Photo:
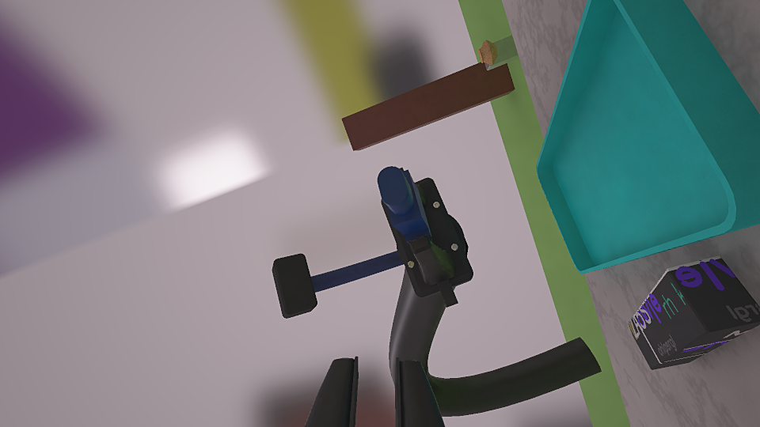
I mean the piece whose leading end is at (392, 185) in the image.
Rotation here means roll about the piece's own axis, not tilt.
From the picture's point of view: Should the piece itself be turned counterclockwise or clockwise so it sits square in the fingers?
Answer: counterclockwise
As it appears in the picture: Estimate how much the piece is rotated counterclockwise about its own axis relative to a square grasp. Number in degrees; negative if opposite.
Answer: -6
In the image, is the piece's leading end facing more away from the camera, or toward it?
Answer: toward
